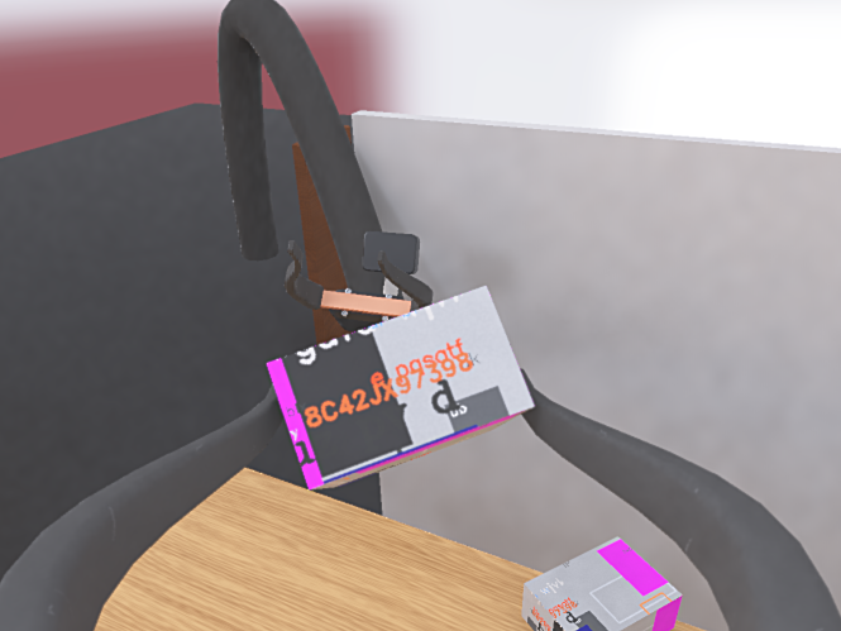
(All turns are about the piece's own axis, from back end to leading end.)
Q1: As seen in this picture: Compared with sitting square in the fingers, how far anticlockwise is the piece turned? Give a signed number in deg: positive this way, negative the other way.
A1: 18
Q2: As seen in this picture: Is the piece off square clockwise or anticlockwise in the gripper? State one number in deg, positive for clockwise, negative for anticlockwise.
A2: -18
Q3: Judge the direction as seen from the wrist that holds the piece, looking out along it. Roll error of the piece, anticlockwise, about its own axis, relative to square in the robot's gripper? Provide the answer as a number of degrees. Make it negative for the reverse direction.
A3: 18
